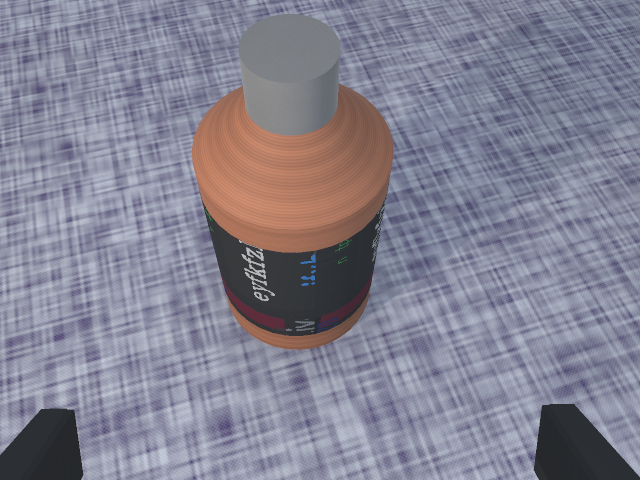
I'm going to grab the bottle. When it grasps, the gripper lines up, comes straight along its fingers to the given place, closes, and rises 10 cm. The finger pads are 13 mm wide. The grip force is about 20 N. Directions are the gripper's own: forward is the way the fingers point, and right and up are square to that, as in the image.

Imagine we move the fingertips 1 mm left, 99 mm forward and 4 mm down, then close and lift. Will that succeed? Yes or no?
No
